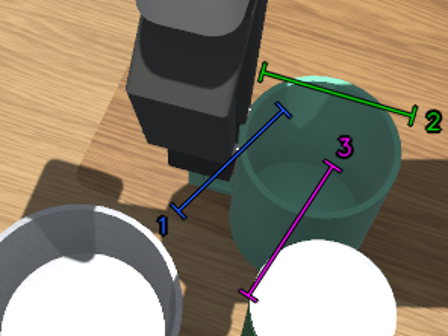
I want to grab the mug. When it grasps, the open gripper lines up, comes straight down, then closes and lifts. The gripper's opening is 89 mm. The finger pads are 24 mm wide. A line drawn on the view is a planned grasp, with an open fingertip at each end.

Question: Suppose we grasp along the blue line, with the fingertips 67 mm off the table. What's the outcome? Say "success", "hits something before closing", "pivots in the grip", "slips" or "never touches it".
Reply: hits something before closing
